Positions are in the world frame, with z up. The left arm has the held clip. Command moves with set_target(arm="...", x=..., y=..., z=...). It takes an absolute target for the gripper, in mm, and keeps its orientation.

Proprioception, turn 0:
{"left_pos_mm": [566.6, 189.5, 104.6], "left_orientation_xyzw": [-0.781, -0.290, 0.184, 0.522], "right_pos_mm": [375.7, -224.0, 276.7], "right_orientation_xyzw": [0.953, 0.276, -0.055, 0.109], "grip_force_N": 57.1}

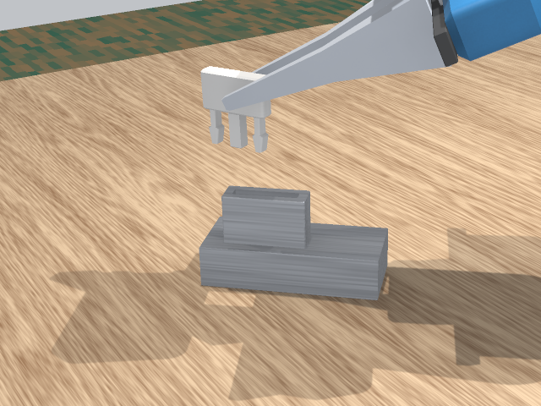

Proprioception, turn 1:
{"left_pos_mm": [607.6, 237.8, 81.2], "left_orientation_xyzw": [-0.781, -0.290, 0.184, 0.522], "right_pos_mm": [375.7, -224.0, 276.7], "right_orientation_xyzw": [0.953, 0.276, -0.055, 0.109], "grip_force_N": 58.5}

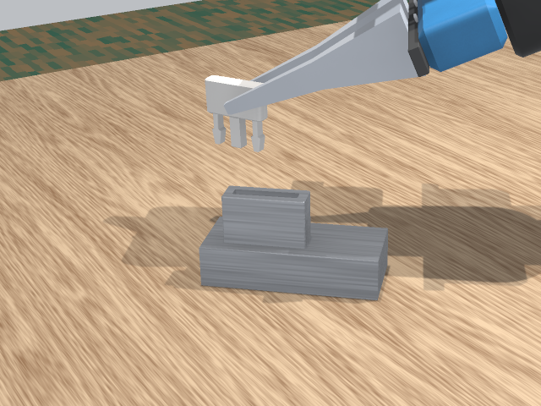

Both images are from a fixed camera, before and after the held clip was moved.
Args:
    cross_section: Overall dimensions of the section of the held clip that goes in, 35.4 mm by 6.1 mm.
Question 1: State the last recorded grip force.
58.5 N

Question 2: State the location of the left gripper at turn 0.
[566.6, 189.5, 104.6]
